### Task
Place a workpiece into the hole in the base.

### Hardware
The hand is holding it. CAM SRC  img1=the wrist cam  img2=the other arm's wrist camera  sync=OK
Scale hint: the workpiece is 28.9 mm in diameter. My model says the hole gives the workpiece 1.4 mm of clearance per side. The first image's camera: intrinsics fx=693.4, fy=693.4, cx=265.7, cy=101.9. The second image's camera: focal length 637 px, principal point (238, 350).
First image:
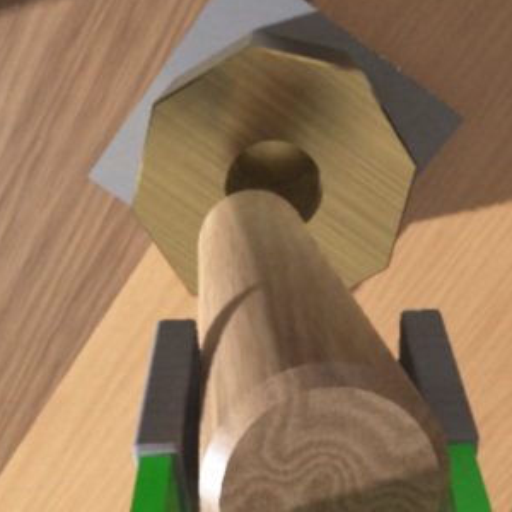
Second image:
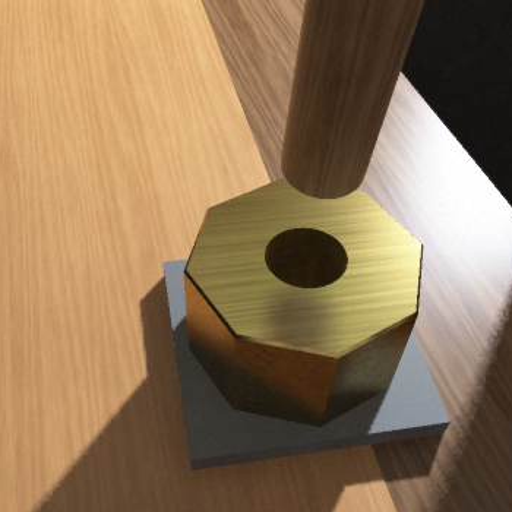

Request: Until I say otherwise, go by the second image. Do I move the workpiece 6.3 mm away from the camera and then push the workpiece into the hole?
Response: No. That move goes the wrong way. Swing the workpiece's tail end 3° left and 10° away from the camera, pivoting on its tip. Move the workpiece 6.3 mm towards the camera. Then guide it straight in.
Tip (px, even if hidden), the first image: (252, 241)
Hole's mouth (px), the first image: (274, 188)
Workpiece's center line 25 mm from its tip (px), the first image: (260, 268)
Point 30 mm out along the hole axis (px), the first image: (273, 223)
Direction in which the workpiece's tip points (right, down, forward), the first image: [-0.10, -0.05, 0.99]
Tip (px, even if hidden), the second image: (322, 168)
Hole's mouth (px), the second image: (306, 256)
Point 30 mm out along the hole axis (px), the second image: (315, 194)
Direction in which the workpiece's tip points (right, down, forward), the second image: [-0.05, 0.43, 0.90]
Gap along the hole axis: 36.2 mm
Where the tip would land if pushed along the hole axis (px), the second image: (310, 245)
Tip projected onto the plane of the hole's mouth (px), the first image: (256, 196)
